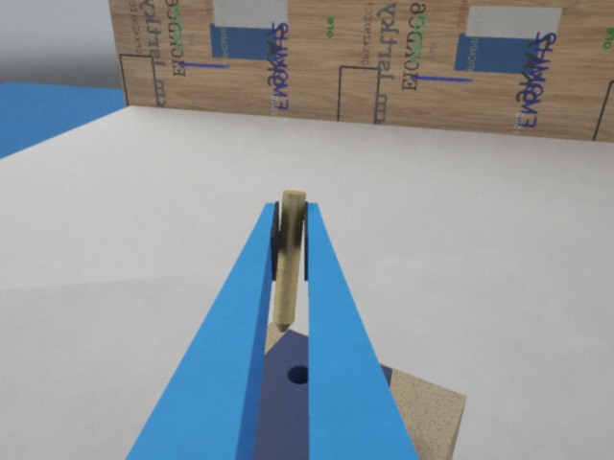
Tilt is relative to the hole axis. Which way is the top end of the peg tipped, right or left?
It's tipped right.
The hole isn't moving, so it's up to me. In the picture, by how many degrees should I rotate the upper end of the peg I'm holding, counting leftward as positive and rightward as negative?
5°
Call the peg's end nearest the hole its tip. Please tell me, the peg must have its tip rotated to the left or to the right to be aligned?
To the right.
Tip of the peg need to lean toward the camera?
No
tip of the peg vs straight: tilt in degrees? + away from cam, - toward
-14°
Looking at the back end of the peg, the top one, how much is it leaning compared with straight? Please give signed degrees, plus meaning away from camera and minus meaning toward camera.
+14°
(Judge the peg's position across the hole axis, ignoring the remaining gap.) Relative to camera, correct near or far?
Far
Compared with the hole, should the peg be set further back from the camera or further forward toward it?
Further back
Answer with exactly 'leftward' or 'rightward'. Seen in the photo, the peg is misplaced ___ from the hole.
leftward
